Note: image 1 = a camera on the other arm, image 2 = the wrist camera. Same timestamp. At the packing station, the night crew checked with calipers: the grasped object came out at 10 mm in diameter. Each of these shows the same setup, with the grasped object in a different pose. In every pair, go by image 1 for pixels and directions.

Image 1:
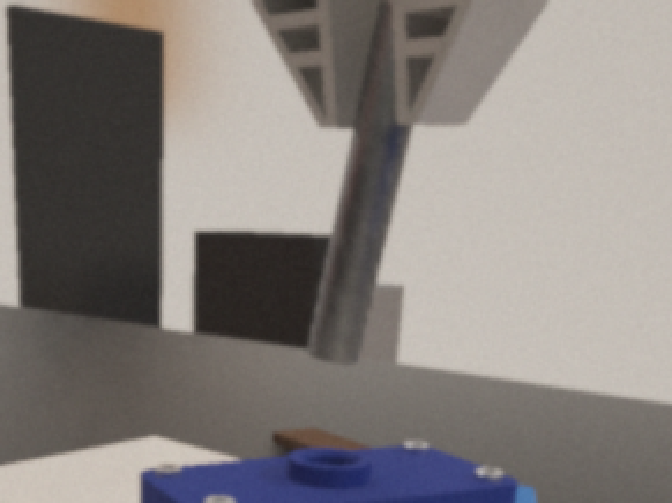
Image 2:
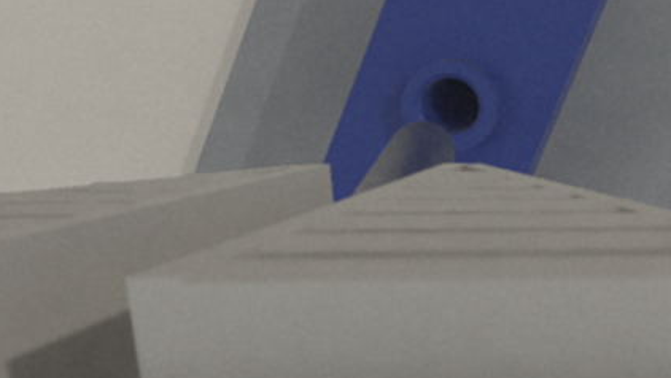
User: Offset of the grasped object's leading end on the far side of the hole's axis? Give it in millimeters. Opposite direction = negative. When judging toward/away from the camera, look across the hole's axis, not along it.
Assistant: -3.5

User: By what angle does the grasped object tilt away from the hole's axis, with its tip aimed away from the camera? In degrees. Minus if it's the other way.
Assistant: 6

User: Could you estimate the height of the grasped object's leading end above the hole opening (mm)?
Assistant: 20.8

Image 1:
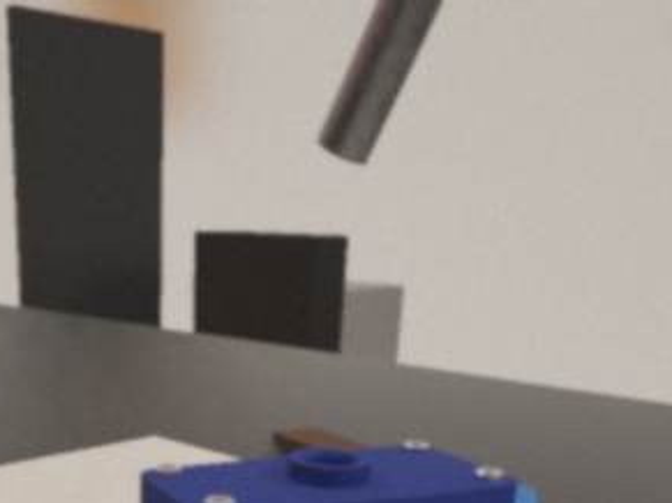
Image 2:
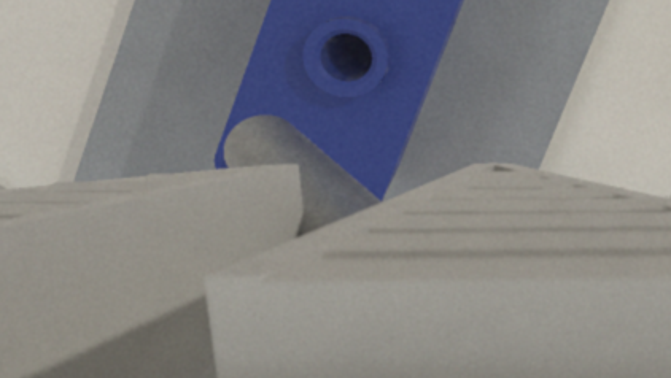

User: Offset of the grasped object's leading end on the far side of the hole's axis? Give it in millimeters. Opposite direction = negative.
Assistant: -2.9

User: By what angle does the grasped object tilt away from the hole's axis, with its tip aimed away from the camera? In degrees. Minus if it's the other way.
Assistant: 18

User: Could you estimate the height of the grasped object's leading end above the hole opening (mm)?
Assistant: 56.8
